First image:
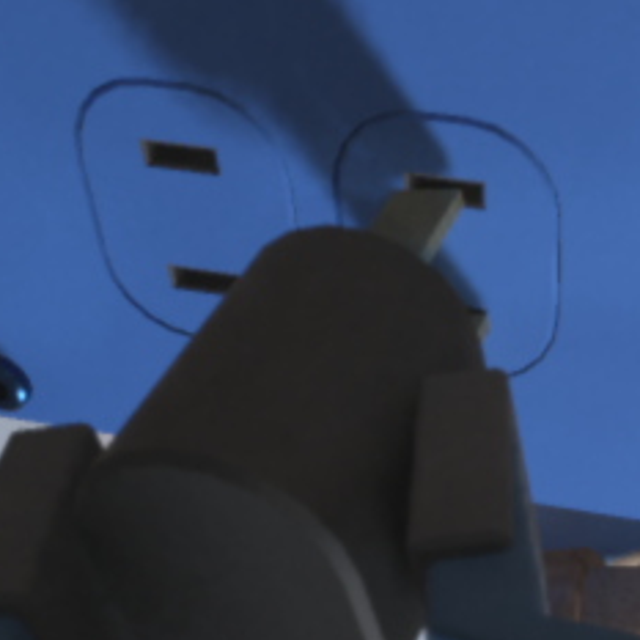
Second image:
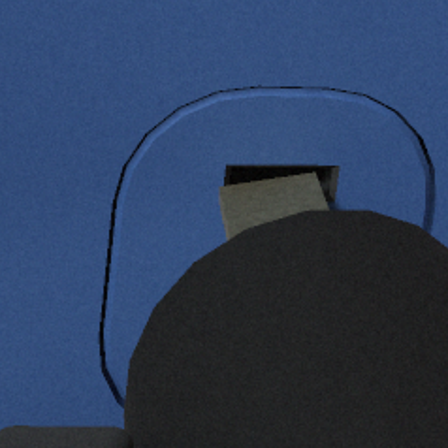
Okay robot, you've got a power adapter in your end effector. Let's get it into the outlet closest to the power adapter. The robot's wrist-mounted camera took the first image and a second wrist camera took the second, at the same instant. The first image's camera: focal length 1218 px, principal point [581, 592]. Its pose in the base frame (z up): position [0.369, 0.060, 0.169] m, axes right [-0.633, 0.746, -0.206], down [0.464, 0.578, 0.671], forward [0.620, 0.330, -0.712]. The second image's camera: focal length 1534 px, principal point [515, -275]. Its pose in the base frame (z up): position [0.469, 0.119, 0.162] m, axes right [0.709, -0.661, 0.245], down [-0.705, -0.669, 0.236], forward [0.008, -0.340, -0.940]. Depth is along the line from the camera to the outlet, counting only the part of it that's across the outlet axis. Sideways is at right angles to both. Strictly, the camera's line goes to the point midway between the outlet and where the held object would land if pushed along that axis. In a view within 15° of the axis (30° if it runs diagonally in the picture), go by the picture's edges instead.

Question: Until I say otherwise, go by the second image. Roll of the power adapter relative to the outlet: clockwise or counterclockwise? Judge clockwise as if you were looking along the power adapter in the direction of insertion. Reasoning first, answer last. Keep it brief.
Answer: Across its tip, its midline runs from [223, 284] to [318, 268]
Matched to the outlet, that would run from [224, 277] to [318, 274]
So it's rolled about 9° counterclockwise
=> counterclockwise
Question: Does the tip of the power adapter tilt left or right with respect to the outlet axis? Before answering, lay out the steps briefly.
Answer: Tip at [271, 276]
10 mm back along its center line: [294, 360]
If it were straight, that would be at [287, 371]
The difference has a component of 8.6 px right
At about 17.01 px/mm, that's 8.6 / 17.01 = 0.5 mm
Its rear end leans asin(0.5 / 10) = 3° that way, so its tip points left
=> left
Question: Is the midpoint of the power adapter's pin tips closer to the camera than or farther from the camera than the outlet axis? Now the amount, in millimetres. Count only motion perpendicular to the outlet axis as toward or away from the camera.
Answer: 0.0 mm
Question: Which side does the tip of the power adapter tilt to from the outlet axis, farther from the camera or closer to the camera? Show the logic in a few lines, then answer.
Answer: Tip at [271, 276]
10 mm back along its center line: [294, 360]
If it were straight, that would be at [287, 371]
The difference has a component of 8.4 px closer to the camera
At about 14.23 px/mm, that's 8.4 / 14.23 = 0.6 mm
Its rear end leans asin(0.6 / 10) = 3° that way, so its tip points farther from the camera
=> farther
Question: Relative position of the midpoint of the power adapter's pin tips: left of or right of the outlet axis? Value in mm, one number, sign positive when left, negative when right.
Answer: 0.0
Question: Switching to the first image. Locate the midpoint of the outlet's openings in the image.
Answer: [447, 256]
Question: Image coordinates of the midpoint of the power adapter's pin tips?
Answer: [445, 259]
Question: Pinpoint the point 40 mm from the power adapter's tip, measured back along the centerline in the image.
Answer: [267, 561]
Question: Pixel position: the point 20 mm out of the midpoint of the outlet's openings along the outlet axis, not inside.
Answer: [377, 373]
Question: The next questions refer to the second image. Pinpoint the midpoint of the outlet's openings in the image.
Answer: [270, 269]
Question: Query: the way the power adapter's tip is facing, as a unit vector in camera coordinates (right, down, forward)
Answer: [-0.29, -0.17, 0.94]
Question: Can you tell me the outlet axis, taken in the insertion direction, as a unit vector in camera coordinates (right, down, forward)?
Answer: [-0.25, -0.24, 0.94]
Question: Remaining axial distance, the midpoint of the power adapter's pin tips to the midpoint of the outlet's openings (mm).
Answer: 0.7 mm
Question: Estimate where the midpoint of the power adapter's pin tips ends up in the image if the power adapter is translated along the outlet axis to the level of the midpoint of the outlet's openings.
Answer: [270, 270]
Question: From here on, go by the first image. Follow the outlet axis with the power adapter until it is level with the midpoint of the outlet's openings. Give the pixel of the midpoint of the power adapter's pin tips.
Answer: [447, 255]
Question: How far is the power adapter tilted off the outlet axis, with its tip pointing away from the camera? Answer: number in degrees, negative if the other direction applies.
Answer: -4
